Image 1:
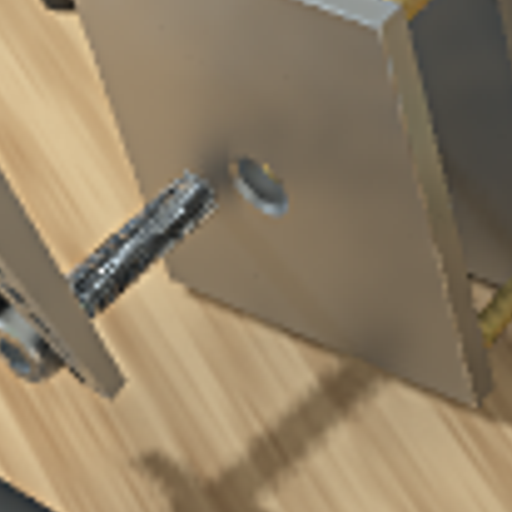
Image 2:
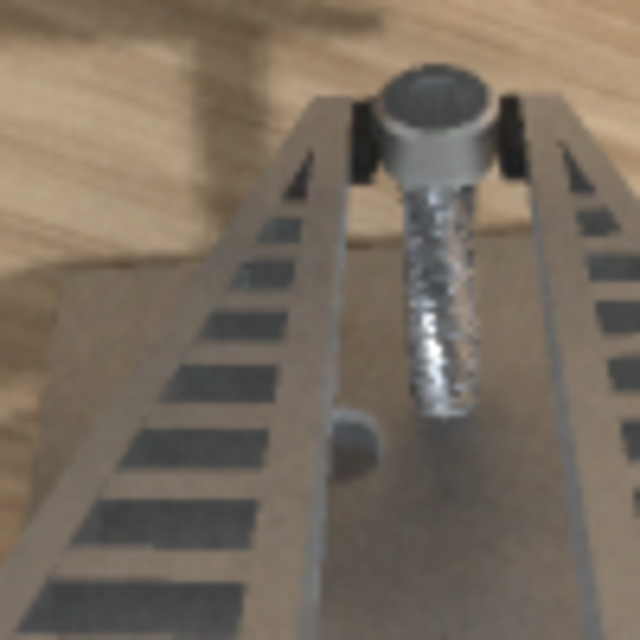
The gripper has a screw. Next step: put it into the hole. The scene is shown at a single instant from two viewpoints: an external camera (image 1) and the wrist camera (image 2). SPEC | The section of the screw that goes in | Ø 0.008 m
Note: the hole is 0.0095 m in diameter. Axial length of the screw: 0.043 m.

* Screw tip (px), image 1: (200, 191)
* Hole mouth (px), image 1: (258, 186)
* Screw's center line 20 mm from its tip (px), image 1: (116, 265)
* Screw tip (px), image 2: (443, 394)
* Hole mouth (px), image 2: (336, 445)
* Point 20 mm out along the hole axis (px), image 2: (314, 322)
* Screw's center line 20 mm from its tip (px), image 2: (440, 268)
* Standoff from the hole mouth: 1 mm
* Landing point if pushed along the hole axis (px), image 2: (444, 402)
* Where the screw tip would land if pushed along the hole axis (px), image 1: (205, 186)

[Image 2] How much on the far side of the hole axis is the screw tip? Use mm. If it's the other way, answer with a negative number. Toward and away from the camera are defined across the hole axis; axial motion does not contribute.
4

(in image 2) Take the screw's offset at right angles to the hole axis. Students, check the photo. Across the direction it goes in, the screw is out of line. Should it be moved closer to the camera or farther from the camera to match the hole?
Closer

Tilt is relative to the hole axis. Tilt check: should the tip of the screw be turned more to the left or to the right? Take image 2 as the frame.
right

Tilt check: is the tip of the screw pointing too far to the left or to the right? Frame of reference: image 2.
left
